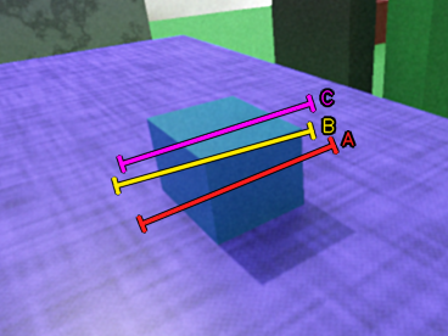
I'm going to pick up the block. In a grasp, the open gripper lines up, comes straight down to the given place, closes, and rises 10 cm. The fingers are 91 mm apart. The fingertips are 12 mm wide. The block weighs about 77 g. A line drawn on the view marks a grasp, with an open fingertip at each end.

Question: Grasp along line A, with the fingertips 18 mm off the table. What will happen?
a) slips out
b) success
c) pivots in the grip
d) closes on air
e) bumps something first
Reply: b
